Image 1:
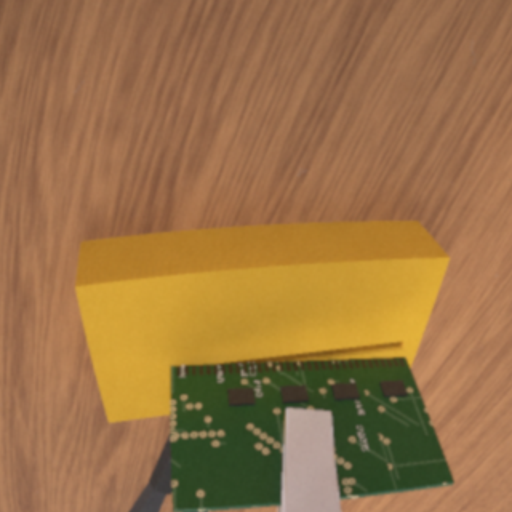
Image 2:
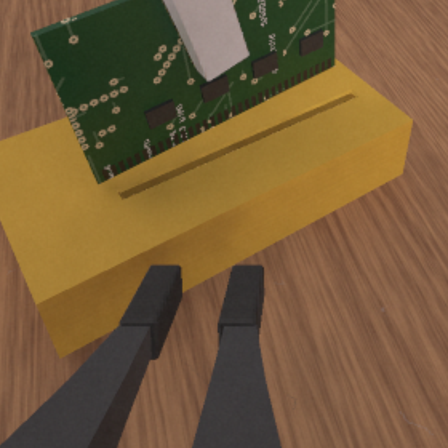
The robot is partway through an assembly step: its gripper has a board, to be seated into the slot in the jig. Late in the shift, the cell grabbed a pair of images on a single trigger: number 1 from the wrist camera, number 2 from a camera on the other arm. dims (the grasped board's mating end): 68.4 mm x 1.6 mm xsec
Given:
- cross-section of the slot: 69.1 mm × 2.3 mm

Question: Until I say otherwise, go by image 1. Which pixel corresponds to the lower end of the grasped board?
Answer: x=293, y=362

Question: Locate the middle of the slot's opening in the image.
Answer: x=300, y=357

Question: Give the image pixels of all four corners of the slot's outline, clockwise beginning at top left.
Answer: x=186, y=369, x=402, y=342, x=400, y=348, x=186, y=374

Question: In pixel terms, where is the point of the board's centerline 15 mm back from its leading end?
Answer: x=302, y=404

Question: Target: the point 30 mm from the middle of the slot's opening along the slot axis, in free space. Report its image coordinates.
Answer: x=332, y=437

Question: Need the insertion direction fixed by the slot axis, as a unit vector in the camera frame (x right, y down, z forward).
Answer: [-0.28, -0.71, 0.65]

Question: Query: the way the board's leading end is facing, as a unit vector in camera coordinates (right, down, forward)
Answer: [-0.17, -0.74, 0.65]

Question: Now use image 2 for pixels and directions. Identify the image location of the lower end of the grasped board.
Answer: x=225, y=119

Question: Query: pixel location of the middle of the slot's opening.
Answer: x=249, y=138

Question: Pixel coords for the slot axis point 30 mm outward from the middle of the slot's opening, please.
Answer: x=246, y=40

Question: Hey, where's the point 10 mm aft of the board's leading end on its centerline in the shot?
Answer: x=220, y=90

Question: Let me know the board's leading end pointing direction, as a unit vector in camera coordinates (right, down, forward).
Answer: [0.03, 0.70, 0.71]

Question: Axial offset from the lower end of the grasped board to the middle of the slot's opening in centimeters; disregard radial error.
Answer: 0.55 cm

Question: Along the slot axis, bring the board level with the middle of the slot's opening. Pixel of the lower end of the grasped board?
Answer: x=226, y=135

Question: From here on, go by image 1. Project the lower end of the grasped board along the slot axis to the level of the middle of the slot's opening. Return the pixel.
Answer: x=287, y=348

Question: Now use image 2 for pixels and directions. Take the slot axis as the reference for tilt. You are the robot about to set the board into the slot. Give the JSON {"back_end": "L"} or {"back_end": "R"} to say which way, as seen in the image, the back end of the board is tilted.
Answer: {"back_end": "L"}

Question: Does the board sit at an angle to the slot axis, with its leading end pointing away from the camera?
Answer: Yes

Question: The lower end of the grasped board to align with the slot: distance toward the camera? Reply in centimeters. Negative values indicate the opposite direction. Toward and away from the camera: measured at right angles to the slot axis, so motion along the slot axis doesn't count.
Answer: 0.17

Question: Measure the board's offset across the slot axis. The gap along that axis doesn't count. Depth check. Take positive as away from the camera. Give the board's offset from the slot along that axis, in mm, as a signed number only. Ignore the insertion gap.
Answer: +1.7

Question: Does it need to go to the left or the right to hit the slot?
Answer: right

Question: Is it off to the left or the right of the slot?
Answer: left
